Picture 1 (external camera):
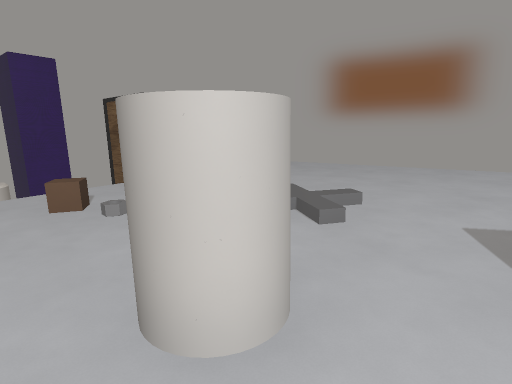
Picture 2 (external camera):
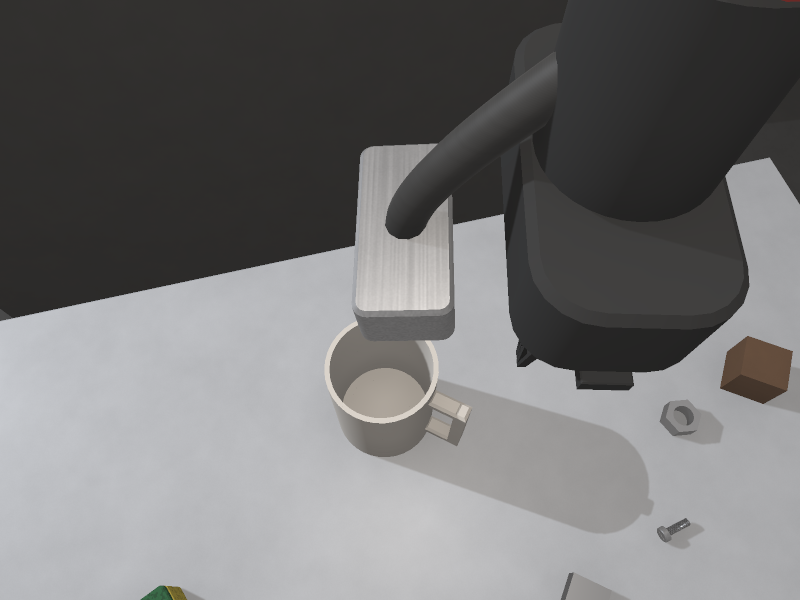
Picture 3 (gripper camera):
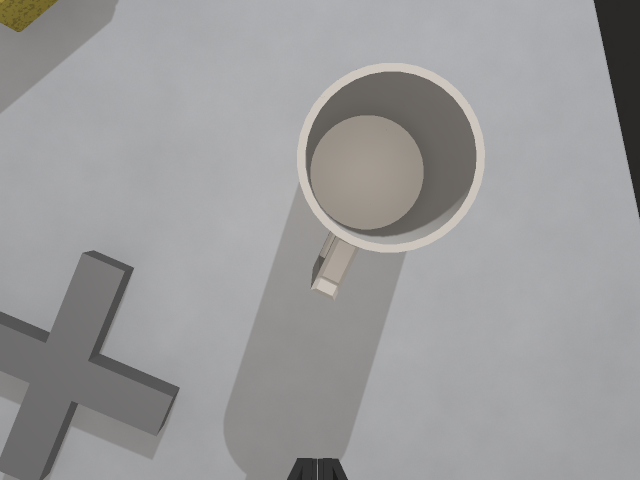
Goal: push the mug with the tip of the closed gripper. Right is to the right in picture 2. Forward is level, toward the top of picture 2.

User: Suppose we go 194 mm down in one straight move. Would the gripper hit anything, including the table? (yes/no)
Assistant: no
